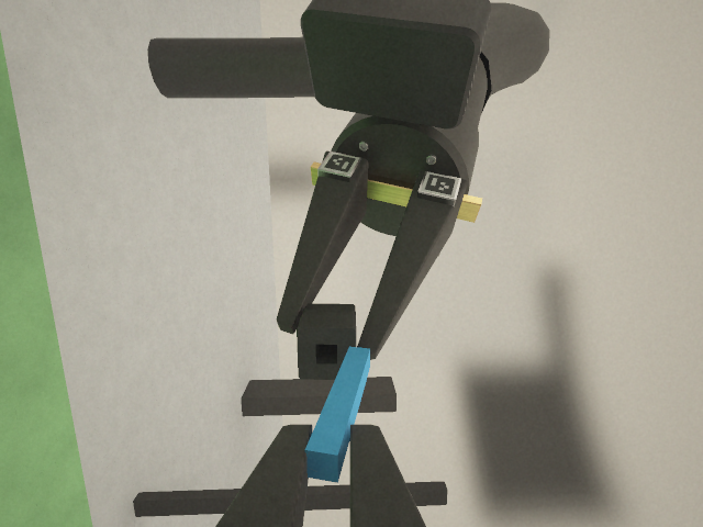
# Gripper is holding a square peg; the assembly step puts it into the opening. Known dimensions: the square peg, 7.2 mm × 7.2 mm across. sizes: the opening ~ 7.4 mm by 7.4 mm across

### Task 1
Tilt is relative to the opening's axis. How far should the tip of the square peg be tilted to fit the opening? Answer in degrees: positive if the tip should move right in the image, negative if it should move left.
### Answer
-12°

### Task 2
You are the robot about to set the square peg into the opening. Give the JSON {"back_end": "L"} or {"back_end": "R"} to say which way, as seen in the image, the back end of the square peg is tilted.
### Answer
{"back_end": "L"}

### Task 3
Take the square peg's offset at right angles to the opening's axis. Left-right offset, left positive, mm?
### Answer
-11.4 mm

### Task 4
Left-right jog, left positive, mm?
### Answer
11.4 mm

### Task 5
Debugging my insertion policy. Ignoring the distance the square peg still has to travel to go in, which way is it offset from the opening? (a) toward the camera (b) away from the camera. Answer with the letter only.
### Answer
a

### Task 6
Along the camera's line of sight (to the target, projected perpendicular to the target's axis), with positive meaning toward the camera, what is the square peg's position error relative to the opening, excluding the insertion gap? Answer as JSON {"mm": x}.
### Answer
{"mm": 0.7}

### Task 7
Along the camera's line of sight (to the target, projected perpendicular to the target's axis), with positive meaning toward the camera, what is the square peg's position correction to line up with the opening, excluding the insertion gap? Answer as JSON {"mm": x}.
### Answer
{"mm": -0.7}
